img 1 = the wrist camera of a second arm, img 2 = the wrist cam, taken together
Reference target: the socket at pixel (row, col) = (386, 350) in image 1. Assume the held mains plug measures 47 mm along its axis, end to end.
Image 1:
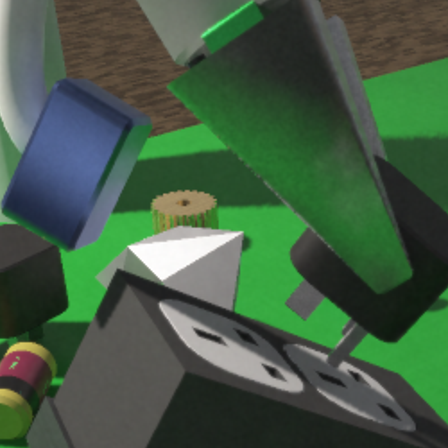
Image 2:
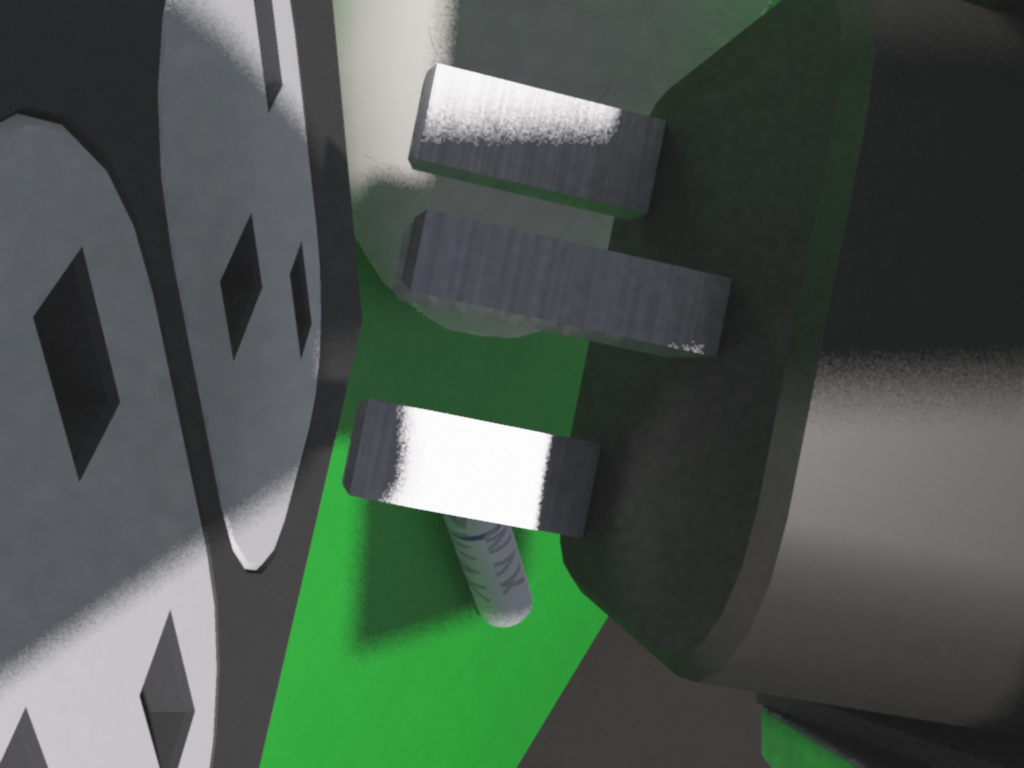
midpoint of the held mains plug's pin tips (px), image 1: (315, 326)
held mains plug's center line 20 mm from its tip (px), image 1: (356, 278)
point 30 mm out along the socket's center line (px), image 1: (399, 302)
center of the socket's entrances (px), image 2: (263, 234)
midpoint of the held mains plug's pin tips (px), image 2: (393, 267)
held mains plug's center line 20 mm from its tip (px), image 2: (718, 338)
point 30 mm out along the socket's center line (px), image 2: (671, 234)
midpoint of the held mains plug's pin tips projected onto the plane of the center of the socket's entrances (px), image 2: (191, 267)
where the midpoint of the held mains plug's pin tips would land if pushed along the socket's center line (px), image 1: (296, 359)
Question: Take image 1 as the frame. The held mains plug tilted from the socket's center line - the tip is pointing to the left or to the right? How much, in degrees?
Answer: left, 10.7°
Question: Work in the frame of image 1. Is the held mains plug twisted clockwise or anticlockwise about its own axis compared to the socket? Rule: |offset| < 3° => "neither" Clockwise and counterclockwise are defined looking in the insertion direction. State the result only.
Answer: clockwise
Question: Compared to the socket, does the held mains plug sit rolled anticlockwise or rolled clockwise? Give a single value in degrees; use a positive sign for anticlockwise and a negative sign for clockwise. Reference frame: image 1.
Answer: -34.1
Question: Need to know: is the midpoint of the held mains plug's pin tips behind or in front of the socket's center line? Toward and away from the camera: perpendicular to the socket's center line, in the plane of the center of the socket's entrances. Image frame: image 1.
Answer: in front
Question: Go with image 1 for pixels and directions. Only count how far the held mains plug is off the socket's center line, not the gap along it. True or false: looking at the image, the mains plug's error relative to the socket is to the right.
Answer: False
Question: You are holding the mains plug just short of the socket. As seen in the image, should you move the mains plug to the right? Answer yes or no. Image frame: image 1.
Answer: Yes
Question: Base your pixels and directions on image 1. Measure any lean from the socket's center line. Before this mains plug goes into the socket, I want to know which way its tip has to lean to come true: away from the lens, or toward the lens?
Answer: Toward the lens
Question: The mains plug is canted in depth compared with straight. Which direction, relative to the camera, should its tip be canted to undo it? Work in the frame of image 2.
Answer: Away from the camera
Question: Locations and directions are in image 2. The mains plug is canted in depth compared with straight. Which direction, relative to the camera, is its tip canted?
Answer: Toward the camera
